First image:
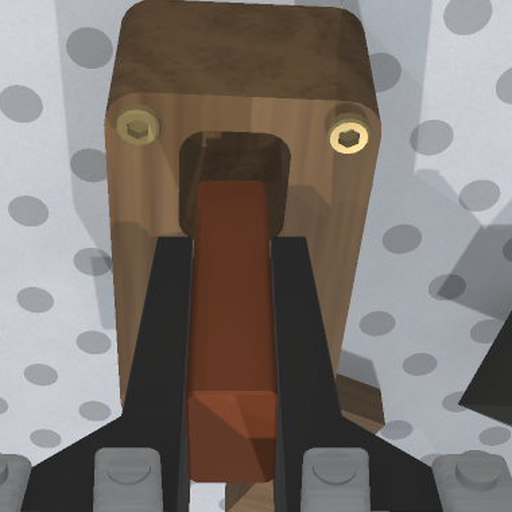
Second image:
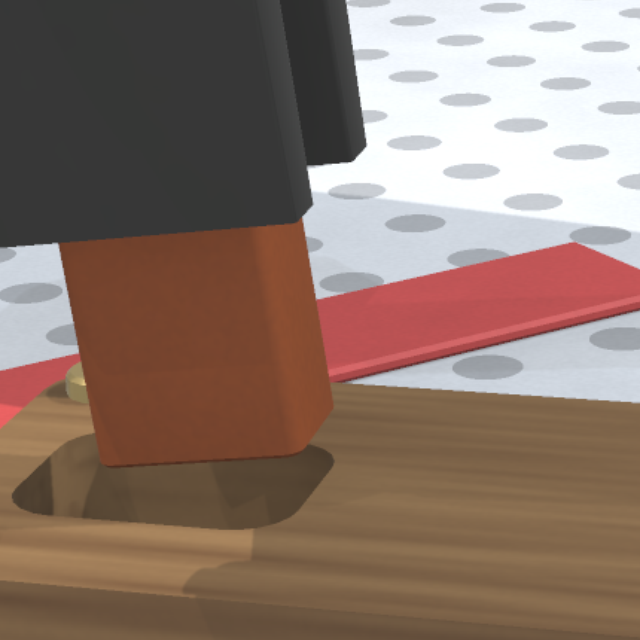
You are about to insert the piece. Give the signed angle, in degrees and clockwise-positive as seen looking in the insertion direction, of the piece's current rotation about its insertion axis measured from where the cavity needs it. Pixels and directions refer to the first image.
-3°
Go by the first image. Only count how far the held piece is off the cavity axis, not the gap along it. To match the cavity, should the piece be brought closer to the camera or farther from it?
Closer
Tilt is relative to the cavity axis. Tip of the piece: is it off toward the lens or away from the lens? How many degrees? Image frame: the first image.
Away from the lens, 7°
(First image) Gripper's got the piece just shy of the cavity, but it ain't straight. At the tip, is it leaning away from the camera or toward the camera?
Away
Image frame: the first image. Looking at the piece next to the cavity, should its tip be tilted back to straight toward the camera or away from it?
Its tip should be tilted back toward the camera.
